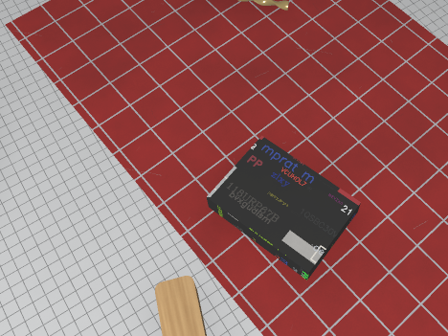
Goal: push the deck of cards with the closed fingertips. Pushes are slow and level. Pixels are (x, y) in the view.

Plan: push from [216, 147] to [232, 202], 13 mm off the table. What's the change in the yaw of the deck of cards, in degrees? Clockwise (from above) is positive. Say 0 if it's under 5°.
-16
